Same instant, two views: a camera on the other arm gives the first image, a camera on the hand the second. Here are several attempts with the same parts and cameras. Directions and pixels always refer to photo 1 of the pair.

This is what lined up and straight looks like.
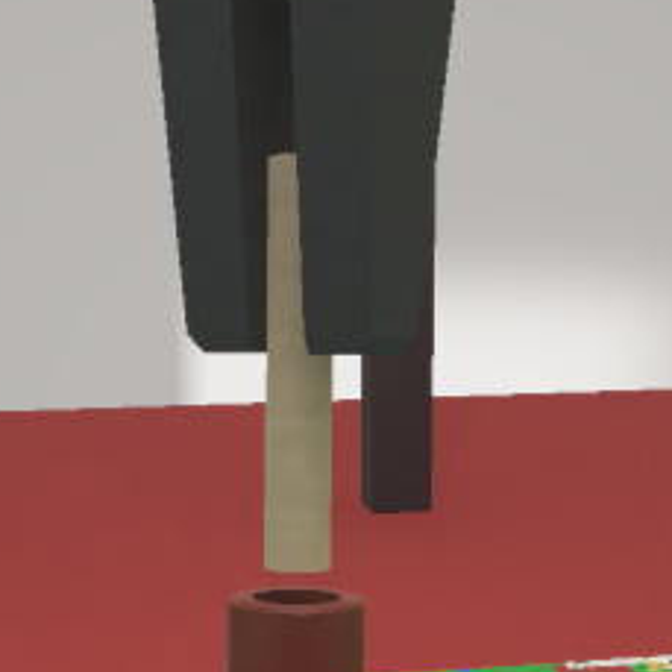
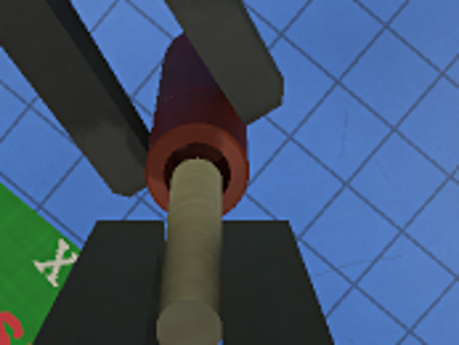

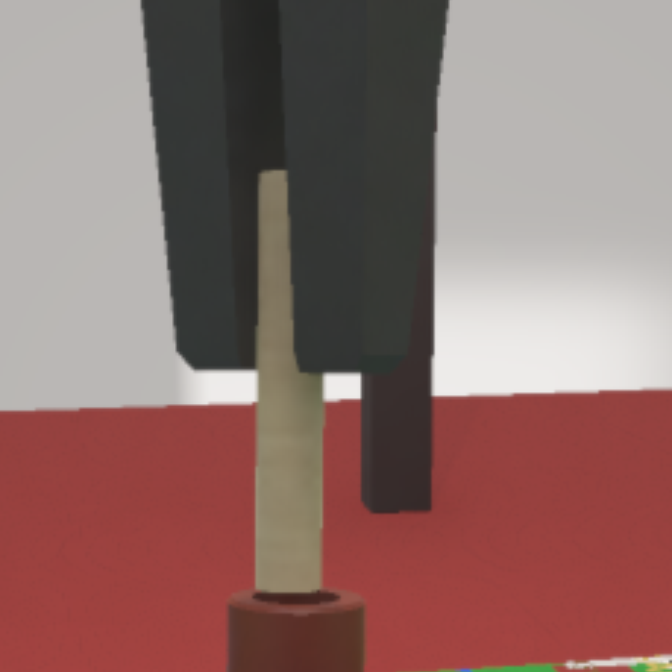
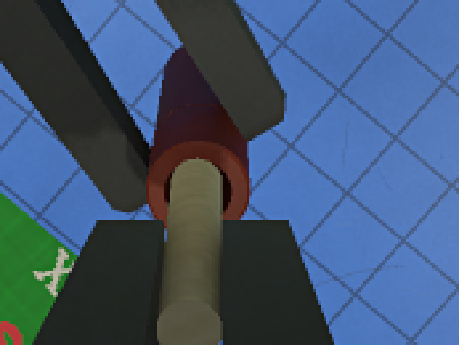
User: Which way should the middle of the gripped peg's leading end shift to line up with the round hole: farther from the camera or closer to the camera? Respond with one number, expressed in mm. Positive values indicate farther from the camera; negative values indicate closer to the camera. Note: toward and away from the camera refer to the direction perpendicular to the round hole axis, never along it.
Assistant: 1.4
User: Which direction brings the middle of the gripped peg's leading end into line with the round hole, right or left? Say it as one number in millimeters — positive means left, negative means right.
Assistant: -0.8
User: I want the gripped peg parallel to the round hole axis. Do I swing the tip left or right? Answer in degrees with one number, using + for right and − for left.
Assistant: 0
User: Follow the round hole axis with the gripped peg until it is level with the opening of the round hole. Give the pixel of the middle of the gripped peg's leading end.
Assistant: [287, 599]

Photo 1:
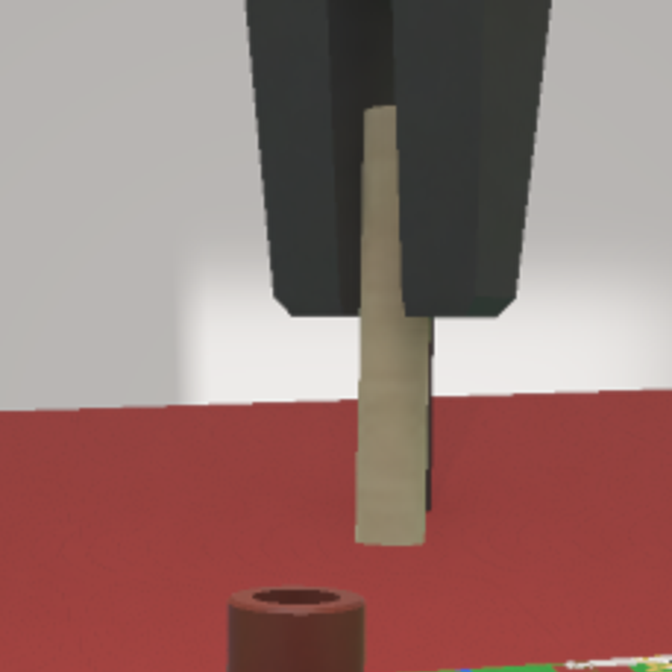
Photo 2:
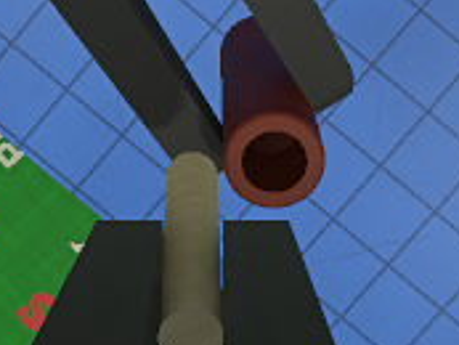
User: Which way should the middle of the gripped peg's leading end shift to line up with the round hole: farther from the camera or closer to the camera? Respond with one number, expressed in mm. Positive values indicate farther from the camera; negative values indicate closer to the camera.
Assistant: 5.5
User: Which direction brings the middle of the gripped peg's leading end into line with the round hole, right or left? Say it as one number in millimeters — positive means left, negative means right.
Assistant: 7.8
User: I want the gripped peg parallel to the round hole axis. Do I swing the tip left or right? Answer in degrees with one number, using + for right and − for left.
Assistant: 0
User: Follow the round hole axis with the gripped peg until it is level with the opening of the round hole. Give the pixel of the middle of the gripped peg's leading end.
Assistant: [388, 609]

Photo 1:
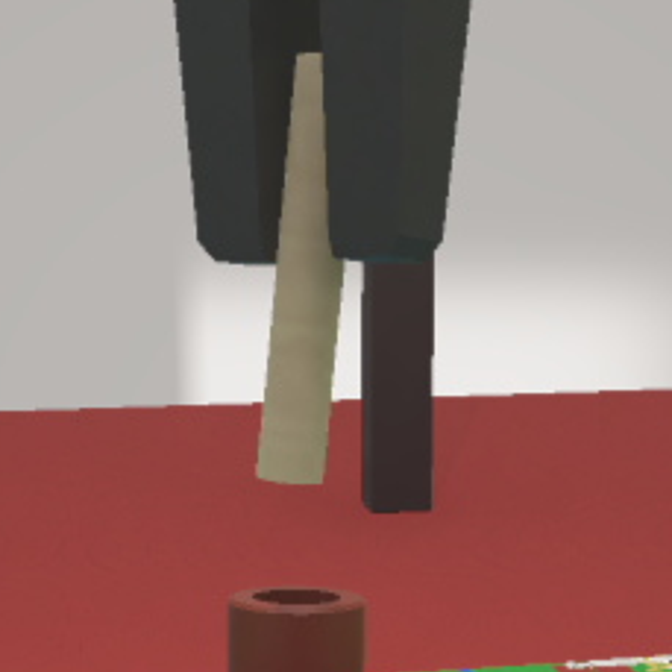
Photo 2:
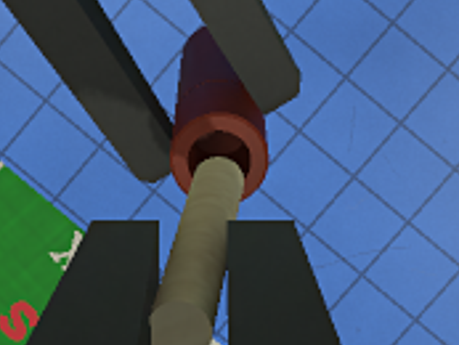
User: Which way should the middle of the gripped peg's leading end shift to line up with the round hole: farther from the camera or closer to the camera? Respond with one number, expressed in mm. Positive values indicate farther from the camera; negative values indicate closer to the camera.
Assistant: 1.2
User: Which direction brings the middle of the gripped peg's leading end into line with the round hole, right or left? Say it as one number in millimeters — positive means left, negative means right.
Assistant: -0.7
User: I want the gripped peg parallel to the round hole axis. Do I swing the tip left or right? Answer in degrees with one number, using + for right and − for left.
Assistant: 5
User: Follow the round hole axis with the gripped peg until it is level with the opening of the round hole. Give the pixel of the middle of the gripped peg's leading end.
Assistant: [288, 599]

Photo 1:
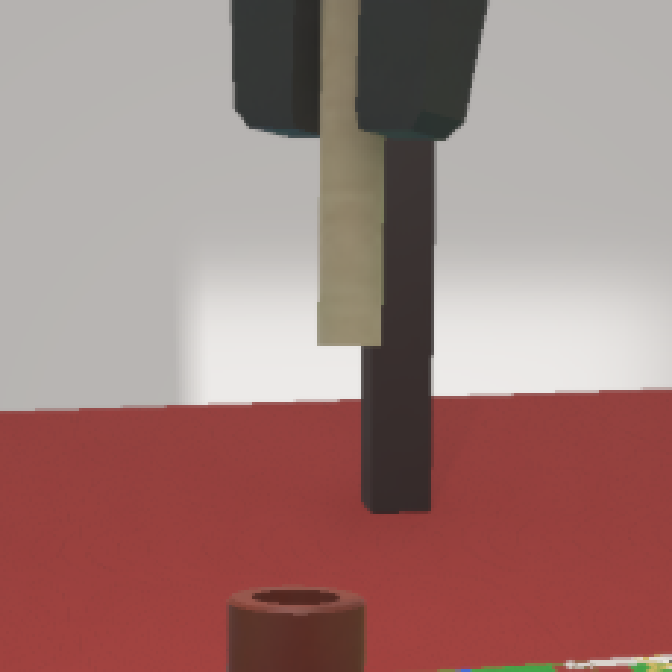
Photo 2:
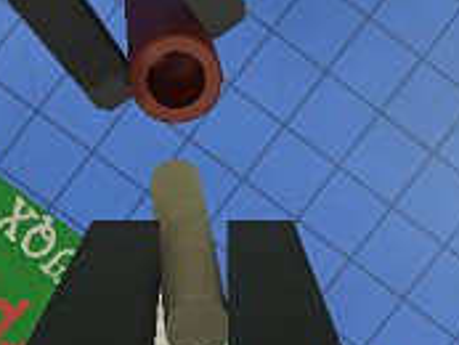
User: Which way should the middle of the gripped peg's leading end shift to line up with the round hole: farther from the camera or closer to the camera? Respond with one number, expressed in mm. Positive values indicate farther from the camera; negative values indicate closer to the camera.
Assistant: -4.0
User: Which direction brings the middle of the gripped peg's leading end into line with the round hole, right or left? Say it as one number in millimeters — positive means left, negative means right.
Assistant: 4.3
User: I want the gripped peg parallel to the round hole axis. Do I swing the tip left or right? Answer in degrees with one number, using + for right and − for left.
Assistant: 0
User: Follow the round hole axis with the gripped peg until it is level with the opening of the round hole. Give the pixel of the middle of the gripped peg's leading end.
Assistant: [345, 589]
